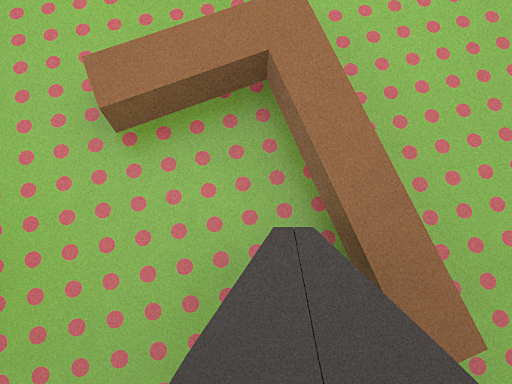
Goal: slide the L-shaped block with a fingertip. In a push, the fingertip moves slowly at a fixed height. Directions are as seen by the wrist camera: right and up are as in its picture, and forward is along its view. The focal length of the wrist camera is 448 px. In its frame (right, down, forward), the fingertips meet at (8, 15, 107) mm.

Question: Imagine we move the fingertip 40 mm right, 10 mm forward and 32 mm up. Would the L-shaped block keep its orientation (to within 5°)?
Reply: No.

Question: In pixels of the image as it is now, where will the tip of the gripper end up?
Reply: (441, 127)
